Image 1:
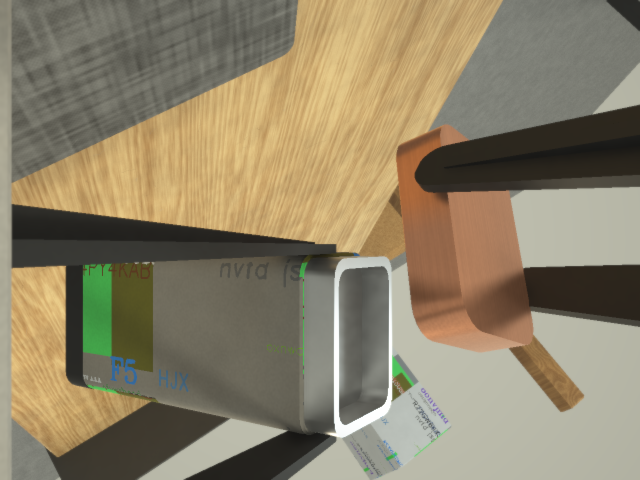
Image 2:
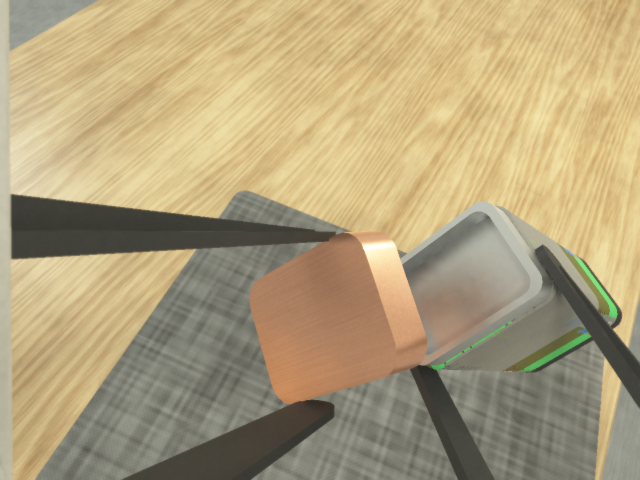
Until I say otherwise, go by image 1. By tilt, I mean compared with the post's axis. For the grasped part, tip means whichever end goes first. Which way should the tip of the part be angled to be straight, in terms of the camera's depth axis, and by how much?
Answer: Toward the camera, 7.2°

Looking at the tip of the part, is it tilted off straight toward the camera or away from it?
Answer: Away

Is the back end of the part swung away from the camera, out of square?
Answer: No

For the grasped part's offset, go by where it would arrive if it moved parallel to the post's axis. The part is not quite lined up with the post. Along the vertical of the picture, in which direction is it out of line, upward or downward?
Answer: Upward

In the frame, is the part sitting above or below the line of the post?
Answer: Above

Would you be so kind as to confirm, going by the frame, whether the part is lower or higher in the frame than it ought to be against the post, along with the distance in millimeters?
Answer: Higher, 25.2 mm

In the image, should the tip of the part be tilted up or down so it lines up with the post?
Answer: up

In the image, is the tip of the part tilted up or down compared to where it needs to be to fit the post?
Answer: down

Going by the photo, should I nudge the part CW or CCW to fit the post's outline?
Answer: Nudge it 15.5° CCW.

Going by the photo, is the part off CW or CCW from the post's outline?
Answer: It's off 15.5° CW.

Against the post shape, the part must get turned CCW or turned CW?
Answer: CCW

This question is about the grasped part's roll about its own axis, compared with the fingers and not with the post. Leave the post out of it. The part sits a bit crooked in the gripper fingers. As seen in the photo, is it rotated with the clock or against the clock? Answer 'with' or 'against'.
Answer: against

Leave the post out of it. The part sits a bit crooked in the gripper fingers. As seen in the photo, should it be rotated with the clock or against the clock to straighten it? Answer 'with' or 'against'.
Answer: with

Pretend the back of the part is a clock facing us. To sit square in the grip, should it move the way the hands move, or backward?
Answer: It should move the way the hands move, 22.9°.
